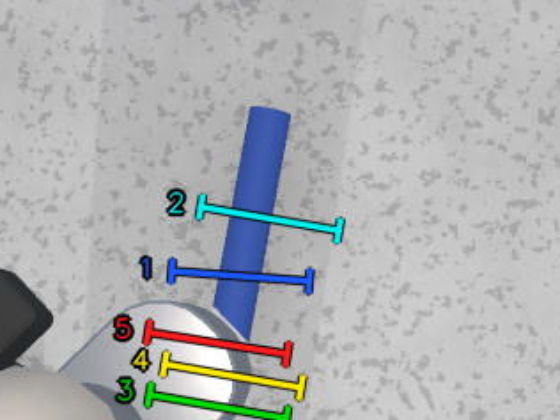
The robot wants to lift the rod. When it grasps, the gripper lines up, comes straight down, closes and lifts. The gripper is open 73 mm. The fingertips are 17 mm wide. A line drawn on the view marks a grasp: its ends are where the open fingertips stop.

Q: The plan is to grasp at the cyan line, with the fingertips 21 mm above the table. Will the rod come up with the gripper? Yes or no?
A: No
